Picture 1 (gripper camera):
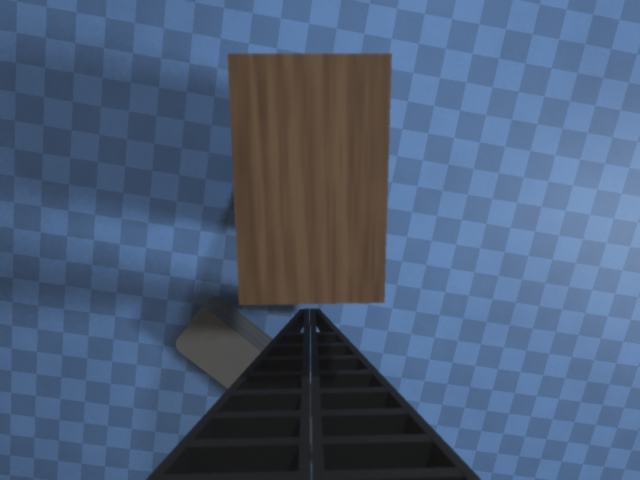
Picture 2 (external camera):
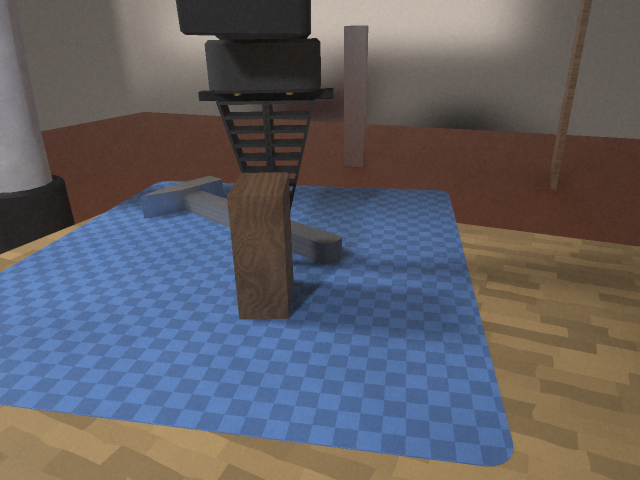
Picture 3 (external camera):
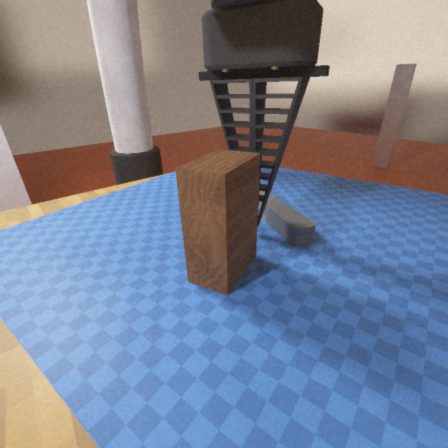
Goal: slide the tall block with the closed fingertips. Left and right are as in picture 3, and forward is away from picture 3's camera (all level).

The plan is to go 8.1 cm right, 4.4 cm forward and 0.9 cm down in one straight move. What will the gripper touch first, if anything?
The hammer
